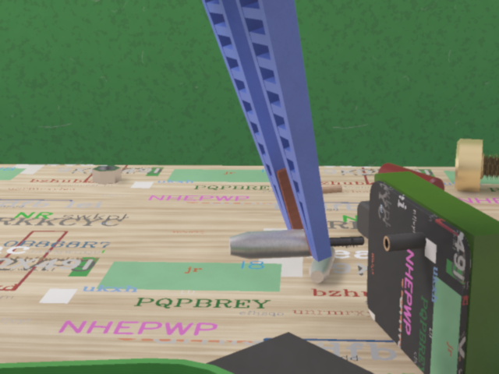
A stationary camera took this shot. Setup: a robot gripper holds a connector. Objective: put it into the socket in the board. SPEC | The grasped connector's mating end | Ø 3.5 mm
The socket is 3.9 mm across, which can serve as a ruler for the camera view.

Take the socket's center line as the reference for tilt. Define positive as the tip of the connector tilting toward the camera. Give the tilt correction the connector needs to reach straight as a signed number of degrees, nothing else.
-8
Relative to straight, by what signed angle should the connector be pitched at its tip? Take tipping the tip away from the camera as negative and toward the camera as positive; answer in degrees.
-8°
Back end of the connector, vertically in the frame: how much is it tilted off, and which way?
3°, up
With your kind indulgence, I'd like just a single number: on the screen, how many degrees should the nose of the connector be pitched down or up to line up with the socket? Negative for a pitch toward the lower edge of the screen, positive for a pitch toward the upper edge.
+3°
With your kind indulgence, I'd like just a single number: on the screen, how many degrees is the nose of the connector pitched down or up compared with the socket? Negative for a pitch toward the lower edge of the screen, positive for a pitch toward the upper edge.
-3°
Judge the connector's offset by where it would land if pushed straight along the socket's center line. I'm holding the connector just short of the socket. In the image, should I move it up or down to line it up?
down
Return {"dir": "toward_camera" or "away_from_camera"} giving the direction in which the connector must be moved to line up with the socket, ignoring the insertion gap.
{"dir": "away_from_camera"}
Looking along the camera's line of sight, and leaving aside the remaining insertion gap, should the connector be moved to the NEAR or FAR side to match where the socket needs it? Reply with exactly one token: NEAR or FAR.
FAR
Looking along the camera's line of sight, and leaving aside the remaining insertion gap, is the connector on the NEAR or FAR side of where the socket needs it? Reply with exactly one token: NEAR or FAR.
NEAR
